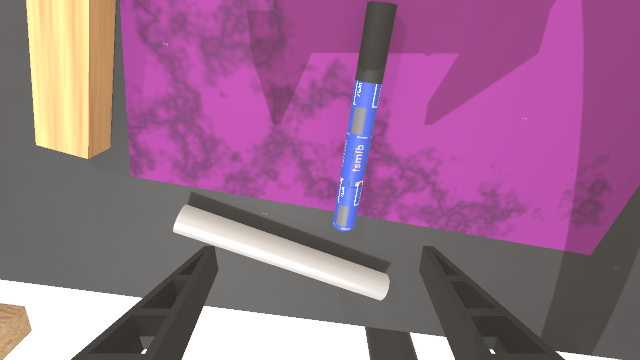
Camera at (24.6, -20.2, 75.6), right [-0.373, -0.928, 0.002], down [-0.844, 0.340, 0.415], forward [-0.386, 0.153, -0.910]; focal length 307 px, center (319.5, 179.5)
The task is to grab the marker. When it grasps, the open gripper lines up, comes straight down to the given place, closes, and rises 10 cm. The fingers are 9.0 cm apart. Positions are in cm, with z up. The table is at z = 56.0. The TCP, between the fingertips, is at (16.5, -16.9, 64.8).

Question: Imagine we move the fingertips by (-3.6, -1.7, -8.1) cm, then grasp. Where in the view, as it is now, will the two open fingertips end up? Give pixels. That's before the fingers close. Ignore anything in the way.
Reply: (296, 215) and (422, 216)

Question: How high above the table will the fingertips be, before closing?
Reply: 0.7 cm

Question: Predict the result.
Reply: It's held firmly, and lifts cleanly.

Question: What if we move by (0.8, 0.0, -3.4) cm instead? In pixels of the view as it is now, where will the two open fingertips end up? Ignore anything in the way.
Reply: (228, 205) and (398, 206)

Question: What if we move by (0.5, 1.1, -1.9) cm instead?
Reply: (203, 231) and (385, 232)

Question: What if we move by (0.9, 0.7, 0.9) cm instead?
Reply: (184, 261) and (405, 261)

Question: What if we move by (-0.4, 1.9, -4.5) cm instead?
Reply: (215, 223) and (368, 223)

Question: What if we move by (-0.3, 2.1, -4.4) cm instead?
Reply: (210, 224) and (364, 224)

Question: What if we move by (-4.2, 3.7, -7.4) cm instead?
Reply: (231, 250) and (354, 250)

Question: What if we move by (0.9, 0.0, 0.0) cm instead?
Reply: (206, 243) and (415, 243)

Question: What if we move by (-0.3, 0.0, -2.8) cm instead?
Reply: (235, 227) and (406, 228)
